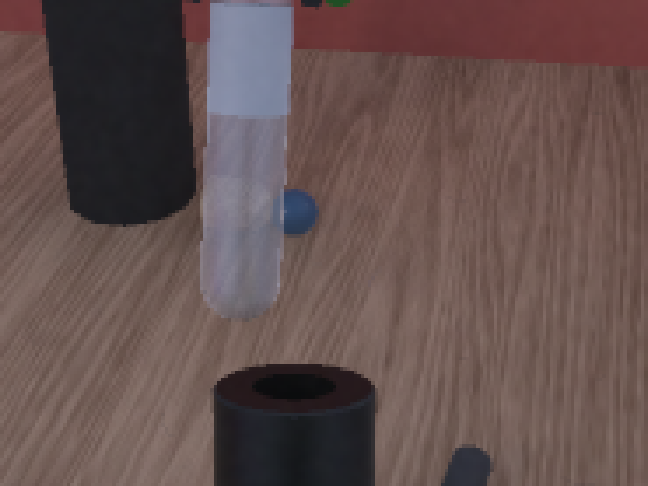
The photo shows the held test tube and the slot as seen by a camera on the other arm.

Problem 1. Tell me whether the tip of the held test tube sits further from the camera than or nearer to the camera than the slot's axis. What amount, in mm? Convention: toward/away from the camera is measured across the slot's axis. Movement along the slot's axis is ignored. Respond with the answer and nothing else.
0 mm
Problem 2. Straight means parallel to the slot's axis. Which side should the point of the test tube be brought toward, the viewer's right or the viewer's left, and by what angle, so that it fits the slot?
The viewer's right, 2.7°
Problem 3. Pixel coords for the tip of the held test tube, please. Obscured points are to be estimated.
[238, 318]
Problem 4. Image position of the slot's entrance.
[294, 386]
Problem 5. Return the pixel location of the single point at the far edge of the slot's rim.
[293, 373]
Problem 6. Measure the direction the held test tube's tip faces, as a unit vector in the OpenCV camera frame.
[-0.05, 0.99, 0.16]
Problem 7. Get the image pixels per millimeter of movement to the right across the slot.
8.6
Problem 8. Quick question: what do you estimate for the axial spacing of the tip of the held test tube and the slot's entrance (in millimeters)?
8 mm
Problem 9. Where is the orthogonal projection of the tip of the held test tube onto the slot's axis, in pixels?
[294, 318]
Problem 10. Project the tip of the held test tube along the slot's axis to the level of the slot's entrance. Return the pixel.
[239, 385]
